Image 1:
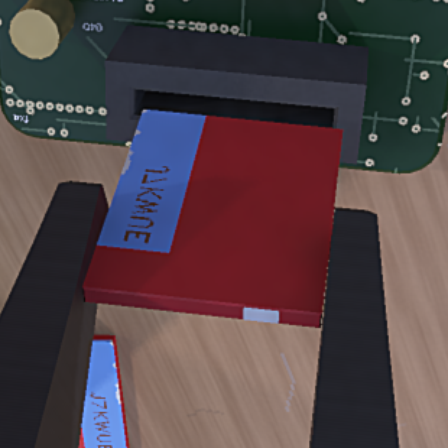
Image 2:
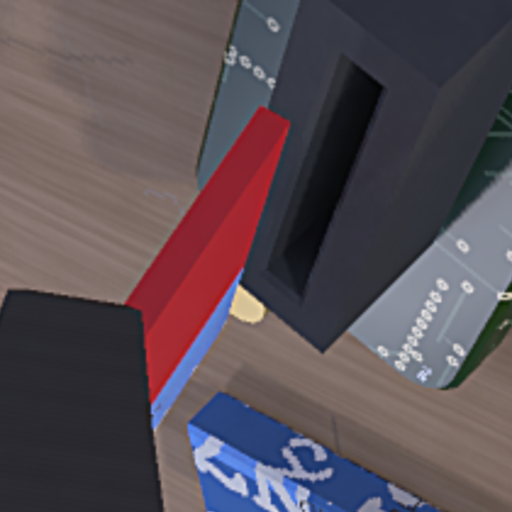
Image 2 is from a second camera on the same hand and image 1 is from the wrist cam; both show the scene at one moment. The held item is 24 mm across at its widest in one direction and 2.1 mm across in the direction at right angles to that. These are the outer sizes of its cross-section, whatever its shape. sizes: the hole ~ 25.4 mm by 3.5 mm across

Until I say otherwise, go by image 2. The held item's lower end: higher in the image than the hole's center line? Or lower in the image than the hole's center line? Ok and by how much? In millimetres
higher, 2 mm
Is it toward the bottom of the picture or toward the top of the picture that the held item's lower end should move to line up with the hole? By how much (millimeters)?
down, 2 mm
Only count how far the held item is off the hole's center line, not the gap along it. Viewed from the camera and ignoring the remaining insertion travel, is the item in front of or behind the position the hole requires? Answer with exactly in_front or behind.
in_front
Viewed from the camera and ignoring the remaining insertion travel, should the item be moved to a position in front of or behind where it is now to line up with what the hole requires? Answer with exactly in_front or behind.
behind
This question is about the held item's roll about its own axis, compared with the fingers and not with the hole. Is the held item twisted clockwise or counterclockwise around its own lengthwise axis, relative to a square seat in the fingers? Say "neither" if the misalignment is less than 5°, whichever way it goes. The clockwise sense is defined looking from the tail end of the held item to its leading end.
neither
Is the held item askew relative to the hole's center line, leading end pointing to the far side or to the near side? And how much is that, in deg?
far side, 2.7°
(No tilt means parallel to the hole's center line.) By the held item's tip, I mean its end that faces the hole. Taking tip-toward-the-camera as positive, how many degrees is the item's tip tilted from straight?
-2.7 degrees
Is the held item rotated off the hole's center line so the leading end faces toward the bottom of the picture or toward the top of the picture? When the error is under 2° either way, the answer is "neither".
up
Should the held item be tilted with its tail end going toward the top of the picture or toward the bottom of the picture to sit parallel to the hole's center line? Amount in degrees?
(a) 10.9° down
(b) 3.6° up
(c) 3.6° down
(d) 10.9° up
d
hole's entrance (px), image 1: [232, 113]
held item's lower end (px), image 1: [242, 125]
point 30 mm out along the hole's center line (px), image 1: [197, 225]
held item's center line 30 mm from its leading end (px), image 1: [204, 295]
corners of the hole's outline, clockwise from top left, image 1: [133, 90], [334, 109], [332, 135], [133, 116]
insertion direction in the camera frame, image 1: [0.11, -0.56, 0.82]
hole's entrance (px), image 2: [315, 189]
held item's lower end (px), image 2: [242, 221]
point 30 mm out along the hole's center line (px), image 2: [15, 477]
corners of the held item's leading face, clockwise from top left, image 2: [261, 102], [292, 119], [227, 320], [202, 306]
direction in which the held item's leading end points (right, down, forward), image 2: [0.51, -0.80, 0.33]
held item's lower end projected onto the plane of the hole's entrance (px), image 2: [306, 161]
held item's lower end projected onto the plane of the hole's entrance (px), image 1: [248, 104]
